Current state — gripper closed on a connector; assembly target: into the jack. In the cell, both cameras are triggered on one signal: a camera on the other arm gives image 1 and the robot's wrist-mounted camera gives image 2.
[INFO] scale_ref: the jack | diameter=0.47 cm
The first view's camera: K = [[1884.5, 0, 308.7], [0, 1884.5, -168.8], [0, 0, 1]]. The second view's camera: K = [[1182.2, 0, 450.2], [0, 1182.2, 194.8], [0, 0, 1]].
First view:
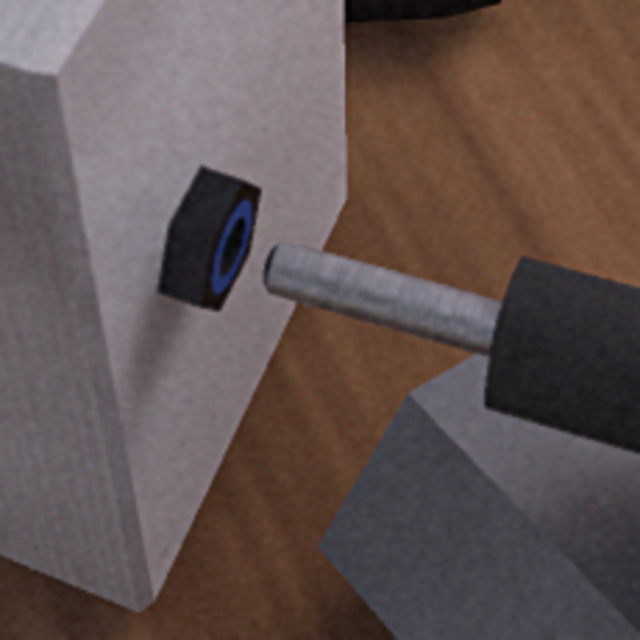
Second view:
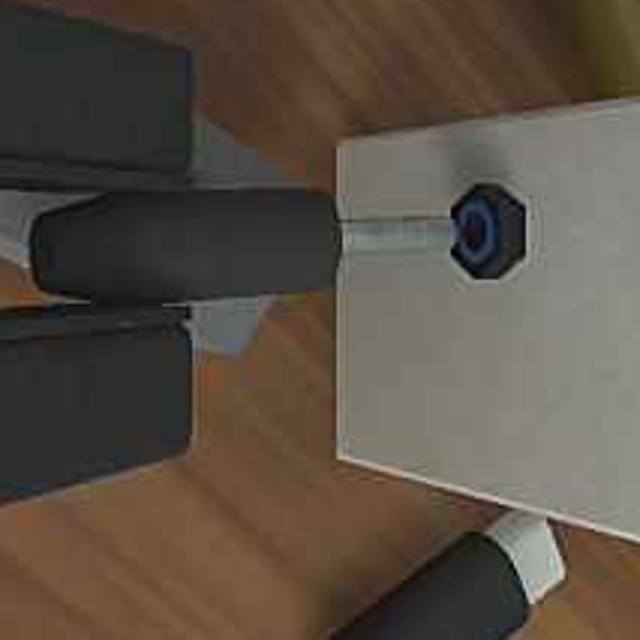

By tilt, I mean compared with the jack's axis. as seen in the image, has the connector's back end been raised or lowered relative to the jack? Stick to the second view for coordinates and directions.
it's been lowered.
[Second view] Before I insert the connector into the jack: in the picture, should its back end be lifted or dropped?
Lifted
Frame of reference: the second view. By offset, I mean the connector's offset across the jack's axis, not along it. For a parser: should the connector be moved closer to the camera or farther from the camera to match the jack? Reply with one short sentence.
It should be moved closer to the camera.
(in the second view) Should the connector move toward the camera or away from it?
toward
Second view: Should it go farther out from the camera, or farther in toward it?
Farther in toward the camera, 0.9 mm.
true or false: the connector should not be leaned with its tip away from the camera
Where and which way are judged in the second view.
true
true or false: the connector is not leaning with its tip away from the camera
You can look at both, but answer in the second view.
false
